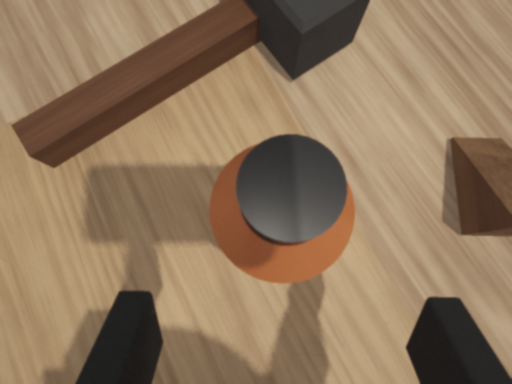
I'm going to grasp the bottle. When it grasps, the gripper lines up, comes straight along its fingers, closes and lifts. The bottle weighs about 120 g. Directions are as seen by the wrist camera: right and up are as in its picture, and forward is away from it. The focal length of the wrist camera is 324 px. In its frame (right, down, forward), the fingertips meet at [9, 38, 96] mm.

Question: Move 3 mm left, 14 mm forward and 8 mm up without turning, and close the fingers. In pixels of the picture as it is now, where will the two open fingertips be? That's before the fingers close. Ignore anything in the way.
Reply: [163, 278] and [385, 283]

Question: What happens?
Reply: It slips out as the fingers close.

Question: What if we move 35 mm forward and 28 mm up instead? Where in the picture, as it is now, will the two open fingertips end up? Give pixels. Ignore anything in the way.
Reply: [184, 215] and [372, 219]

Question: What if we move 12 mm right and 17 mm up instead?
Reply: [200, 261] and [456, 266]
